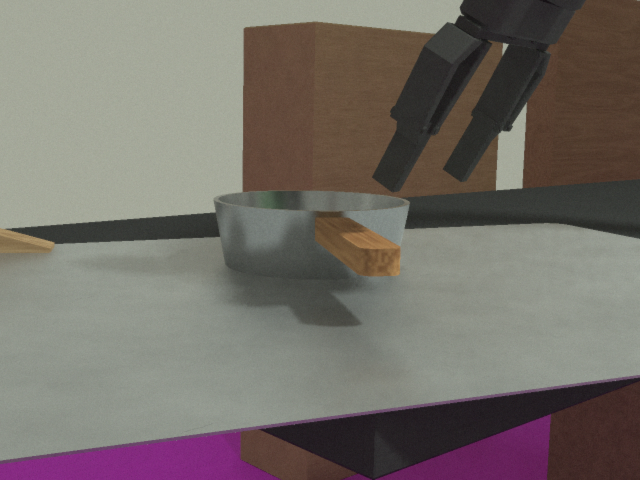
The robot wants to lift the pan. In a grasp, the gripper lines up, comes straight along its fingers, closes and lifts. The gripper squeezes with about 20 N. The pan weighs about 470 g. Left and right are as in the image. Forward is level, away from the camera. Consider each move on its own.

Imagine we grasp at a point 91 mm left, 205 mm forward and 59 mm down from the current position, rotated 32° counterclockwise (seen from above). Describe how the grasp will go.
A finger hits the pan on the way in.

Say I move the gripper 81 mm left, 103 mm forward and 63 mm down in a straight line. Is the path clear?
No
